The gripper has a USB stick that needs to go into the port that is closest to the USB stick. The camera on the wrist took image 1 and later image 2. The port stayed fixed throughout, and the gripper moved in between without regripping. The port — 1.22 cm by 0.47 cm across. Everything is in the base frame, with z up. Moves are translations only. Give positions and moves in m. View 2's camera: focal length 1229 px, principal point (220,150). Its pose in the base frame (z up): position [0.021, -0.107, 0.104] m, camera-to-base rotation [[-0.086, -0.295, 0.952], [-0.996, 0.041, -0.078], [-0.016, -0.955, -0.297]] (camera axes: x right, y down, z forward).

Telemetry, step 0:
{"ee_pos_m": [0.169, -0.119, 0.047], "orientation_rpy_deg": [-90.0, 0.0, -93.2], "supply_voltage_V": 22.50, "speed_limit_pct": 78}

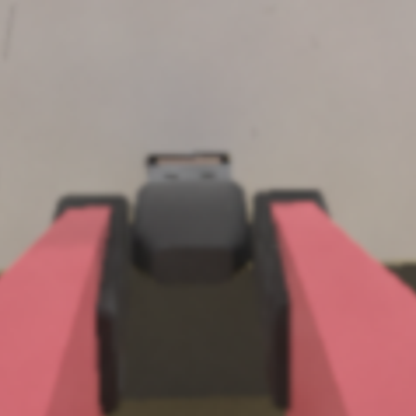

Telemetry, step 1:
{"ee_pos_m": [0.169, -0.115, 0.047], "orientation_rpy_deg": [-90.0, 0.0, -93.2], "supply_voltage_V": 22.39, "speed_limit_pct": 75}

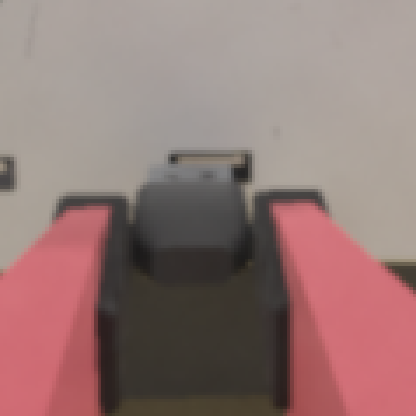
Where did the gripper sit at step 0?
[0.169, -0.119, 0.047]
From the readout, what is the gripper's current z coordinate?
0.047
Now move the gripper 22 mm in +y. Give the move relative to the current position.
[0.000, 0.022, 0.000]
